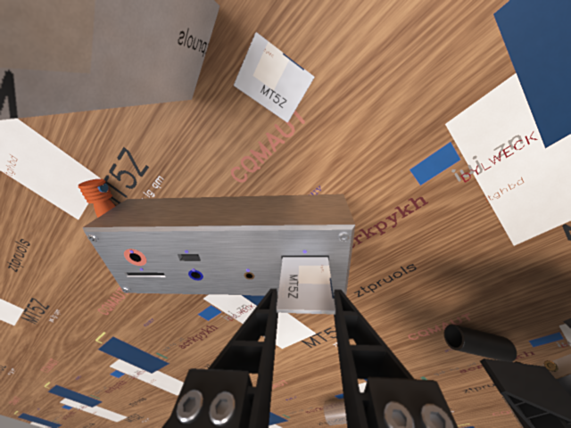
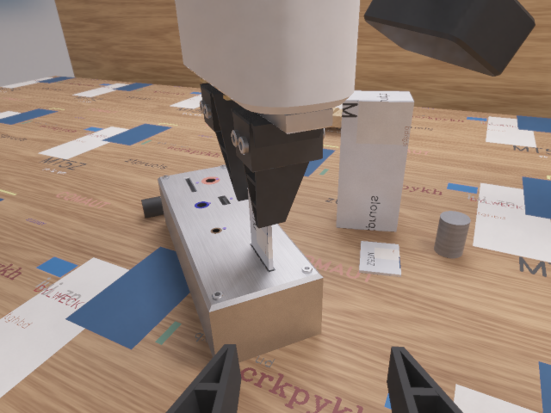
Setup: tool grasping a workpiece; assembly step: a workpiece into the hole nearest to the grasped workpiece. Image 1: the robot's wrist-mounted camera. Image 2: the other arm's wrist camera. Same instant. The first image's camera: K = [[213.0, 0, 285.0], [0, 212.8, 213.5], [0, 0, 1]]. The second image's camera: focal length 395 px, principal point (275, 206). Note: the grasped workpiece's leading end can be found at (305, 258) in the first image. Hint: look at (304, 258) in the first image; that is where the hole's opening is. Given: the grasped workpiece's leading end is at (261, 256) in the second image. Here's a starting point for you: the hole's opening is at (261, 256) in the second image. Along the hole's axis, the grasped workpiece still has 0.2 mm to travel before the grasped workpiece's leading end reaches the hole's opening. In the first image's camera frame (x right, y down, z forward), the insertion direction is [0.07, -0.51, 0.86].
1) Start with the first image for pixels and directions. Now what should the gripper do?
It's lined up and straight, so push it straight in.
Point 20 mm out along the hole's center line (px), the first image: (305, 288)
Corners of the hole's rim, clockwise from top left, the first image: (282, 256), (328, 256), (327, 260), (282, 259)
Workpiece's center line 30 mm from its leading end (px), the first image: (305, 307)
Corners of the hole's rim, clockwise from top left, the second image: (250, 244), (255, 242), (274, 269), (268, 271)
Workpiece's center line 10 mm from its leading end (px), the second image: (260, 238)
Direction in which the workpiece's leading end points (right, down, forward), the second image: [0.03, 0.88, 0.47]
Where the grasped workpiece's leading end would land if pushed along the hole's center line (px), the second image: (261, 256)
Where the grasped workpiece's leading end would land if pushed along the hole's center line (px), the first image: (305, 258)

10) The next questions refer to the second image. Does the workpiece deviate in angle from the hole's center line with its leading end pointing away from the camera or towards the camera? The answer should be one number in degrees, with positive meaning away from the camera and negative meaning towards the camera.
-0.2
